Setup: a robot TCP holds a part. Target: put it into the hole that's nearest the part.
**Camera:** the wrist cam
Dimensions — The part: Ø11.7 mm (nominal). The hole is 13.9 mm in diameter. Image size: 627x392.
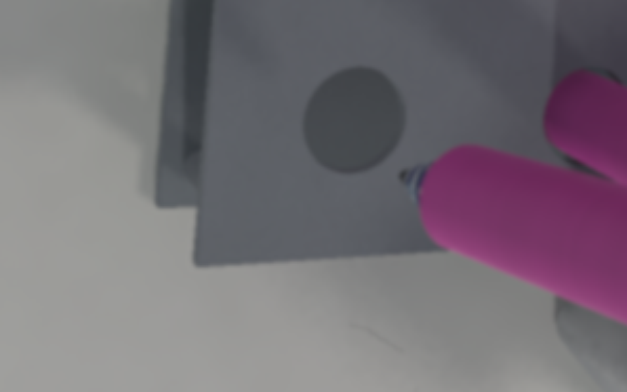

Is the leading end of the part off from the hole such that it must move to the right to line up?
no
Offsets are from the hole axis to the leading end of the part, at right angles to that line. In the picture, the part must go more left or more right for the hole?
More left
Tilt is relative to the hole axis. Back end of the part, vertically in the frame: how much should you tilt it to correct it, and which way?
6°, down
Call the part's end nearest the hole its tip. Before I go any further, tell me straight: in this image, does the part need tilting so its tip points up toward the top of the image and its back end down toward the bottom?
Yes
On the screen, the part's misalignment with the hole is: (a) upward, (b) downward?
(b) downward
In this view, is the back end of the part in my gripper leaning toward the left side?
No
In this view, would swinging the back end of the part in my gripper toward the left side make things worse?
No
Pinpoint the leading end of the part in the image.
[403, 175]
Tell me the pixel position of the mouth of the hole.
[355, 120]
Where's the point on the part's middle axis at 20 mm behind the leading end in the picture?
[486, 204]
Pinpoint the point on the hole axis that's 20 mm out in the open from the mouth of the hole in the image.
[411, 161]
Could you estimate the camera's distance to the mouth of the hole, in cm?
17.9 cm
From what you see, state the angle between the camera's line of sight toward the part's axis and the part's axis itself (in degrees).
28
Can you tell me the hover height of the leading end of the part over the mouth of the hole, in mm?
13.5
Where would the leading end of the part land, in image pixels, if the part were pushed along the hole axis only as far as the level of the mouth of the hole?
[366, 146]
